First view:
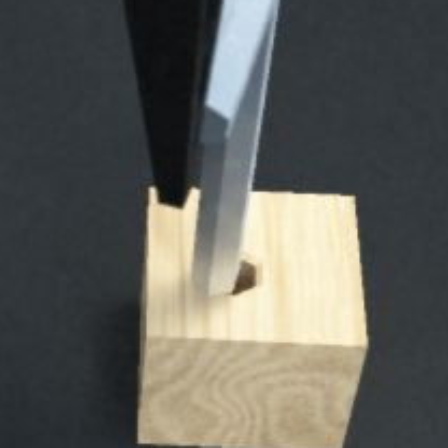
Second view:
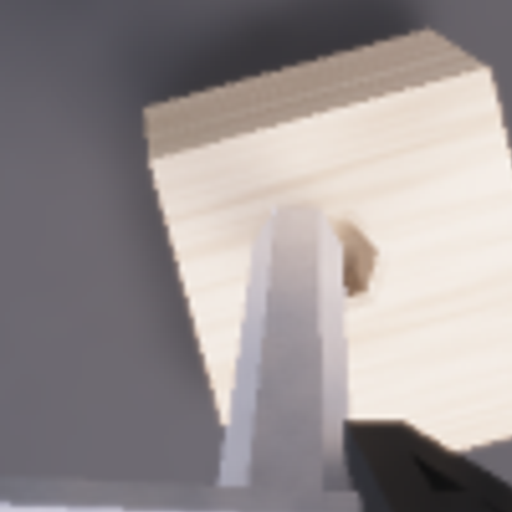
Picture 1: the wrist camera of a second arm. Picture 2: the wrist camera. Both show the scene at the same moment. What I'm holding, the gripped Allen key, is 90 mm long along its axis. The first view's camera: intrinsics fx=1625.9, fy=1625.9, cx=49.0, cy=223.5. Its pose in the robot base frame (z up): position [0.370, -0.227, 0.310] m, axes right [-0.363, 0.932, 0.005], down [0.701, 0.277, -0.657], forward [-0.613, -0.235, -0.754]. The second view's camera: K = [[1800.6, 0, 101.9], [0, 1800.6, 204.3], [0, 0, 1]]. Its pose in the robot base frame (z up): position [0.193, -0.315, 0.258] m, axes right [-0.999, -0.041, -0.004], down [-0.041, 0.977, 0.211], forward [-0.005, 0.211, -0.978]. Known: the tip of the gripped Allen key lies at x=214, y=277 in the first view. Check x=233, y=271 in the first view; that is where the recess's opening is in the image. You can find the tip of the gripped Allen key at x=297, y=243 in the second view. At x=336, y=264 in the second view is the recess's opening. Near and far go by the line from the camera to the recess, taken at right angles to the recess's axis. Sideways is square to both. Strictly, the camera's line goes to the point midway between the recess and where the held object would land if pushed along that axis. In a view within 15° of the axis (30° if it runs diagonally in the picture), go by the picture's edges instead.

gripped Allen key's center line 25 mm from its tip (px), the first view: x=223, y=203
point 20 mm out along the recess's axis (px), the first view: x=243, y=203
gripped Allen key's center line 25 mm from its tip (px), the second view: x=294, y=307
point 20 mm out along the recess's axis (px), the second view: x=360, y=311
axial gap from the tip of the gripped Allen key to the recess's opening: 2 mm
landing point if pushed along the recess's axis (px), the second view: x=295, y=239
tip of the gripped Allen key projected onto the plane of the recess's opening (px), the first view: x=213, y=284
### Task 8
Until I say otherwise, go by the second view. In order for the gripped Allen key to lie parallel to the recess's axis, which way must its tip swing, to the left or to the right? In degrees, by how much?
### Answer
left, 6°
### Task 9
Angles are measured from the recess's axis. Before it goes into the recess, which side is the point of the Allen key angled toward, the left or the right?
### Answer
It's angled toward the right.
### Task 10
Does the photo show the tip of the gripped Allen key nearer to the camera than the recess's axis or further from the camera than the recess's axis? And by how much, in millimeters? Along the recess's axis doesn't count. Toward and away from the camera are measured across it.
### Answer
nearer, 5 mm
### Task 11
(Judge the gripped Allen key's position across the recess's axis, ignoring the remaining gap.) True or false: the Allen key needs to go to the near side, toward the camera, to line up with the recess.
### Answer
False
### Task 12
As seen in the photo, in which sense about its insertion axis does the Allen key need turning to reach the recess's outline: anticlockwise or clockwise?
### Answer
anticlockwise
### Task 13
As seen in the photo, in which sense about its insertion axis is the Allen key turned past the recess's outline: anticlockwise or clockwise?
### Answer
clockwise
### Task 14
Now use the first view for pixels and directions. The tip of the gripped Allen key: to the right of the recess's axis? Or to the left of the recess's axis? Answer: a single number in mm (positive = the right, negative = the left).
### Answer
-4
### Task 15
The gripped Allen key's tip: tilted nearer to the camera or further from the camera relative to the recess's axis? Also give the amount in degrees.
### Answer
further, 7°
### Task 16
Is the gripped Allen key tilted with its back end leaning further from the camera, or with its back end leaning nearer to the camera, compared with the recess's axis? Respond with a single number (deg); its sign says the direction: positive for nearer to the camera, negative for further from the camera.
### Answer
7
